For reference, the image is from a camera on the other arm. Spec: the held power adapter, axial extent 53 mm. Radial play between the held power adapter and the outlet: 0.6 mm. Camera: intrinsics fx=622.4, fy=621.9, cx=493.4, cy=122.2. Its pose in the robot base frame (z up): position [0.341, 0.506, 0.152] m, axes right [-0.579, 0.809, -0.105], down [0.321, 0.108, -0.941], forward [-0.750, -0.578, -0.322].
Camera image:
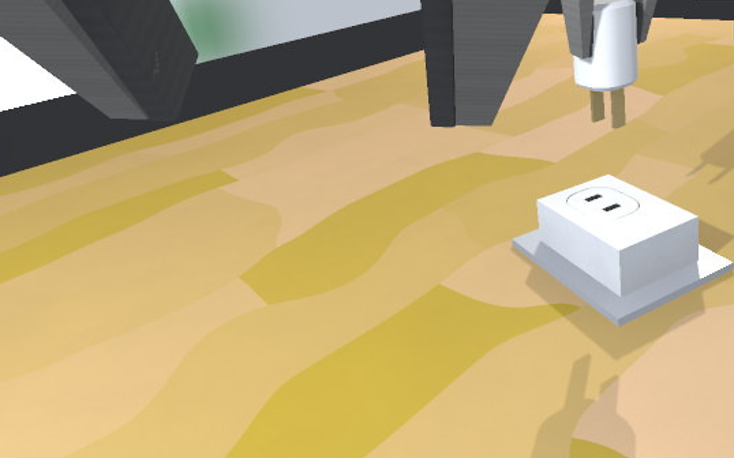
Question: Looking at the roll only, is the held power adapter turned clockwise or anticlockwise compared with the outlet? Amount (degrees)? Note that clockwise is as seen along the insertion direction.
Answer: 4° anticlockwise
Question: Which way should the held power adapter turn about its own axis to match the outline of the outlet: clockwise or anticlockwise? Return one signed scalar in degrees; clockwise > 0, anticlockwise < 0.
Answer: 4
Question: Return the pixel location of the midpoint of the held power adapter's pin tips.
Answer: [608, 123]
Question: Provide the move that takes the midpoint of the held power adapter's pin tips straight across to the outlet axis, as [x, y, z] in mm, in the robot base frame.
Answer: [4.3, -2.7, 0.0]
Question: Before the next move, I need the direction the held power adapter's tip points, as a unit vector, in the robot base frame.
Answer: [0.00, 0.00, -1.00]
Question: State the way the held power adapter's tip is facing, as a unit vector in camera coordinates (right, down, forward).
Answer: [0.10, 0.94, 0.32]
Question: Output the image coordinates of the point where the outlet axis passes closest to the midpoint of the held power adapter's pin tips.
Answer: [598, 126]
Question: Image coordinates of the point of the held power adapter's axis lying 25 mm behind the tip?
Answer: [605, 67]
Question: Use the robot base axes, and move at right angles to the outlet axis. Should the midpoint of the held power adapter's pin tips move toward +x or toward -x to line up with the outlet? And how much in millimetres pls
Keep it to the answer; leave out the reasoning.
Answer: 4.3 mm +x
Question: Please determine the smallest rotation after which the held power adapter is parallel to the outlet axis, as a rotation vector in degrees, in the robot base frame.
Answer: [0, 0, 0]
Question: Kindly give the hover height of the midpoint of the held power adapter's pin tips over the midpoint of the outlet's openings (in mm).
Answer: 36.1
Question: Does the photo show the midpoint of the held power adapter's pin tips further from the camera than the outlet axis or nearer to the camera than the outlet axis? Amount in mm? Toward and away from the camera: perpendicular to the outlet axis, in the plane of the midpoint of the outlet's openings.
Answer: 2.6 mm further
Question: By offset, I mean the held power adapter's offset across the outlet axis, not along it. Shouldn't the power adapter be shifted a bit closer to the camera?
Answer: Yes
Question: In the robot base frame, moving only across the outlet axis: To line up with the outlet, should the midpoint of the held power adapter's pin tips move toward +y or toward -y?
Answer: -y
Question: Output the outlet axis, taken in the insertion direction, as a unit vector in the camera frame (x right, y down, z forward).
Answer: [0.10, 0.94, 0.32]
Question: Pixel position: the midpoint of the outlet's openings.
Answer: [602, 202]
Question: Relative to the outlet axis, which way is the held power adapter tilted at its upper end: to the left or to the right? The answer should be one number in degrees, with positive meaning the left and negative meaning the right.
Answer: 0
